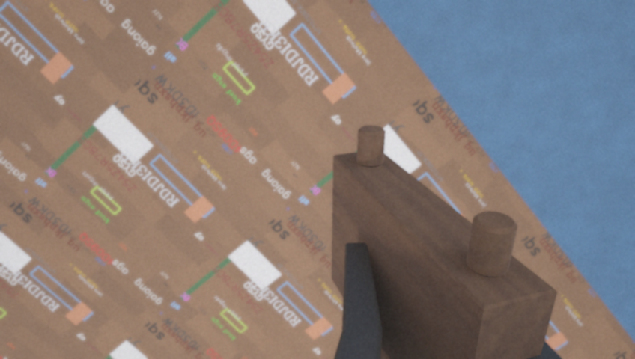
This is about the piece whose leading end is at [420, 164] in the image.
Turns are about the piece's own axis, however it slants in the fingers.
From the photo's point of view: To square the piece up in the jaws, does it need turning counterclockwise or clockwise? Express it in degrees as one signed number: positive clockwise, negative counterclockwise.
19
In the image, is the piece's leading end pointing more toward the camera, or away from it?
Toward
